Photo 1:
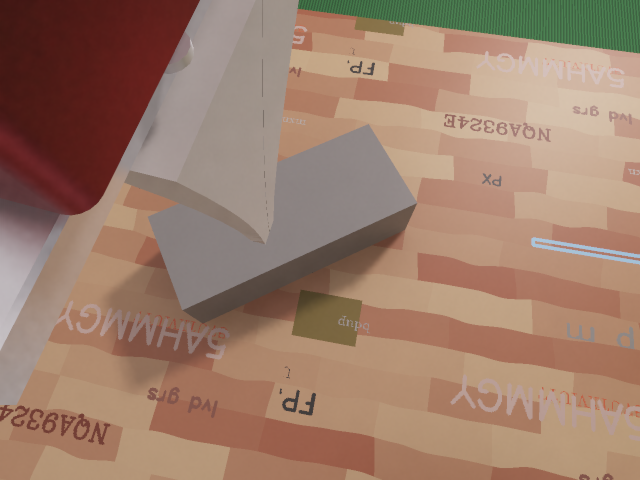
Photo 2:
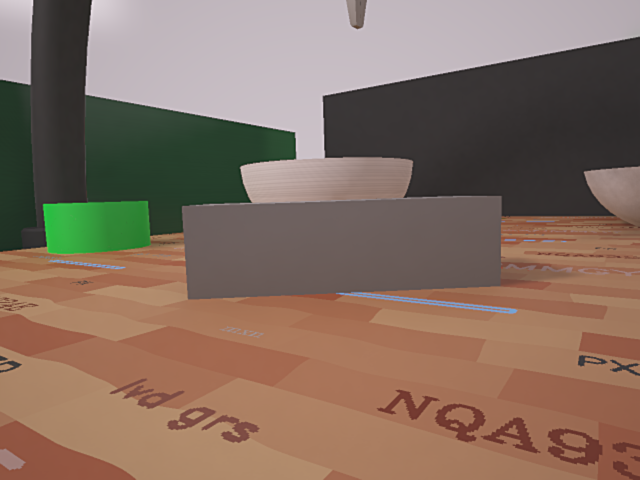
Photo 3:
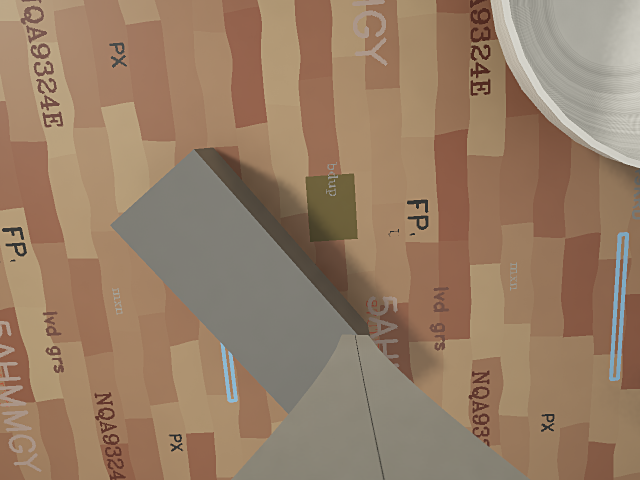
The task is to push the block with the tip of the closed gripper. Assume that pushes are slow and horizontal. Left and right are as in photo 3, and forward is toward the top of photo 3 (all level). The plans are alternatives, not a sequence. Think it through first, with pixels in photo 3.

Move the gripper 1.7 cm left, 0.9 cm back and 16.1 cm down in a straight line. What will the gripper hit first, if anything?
Path of the gripper's tip: (354, 340) to (315, 250)
Height above the table: 15.5 cm to -0.6 cm
After 13.1 cm, a finger hits the block at (305, 275).
Answer: The block

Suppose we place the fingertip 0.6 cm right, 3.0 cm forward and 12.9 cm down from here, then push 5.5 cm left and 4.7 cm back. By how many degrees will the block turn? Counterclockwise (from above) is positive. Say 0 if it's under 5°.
Center of mass: (251, 279)
Path: (354, 198) to (260, 276)
Looking along the push, its line passes 0.1 cm left of the center of mass.
That leaves almost no lever to turn it.
Answer: 0

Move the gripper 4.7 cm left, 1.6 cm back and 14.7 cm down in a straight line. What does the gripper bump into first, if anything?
Path of the gripper's tip: (354, 340) to (267, 266)
Height above the table: 15.5 cm to 0.8 cm
After 11.8 cm, a finger hits the block at (279, 280).
Answer: The block
